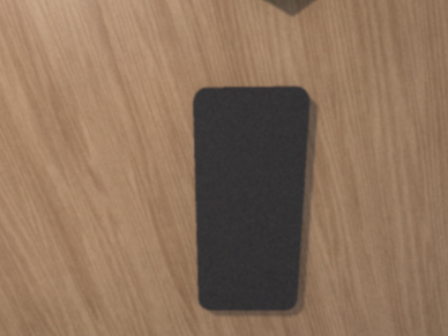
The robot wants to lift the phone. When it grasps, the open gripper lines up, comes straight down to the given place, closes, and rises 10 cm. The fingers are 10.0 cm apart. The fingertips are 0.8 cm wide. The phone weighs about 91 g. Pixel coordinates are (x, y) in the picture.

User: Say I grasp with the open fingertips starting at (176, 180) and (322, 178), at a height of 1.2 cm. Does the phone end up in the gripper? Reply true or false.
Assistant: false
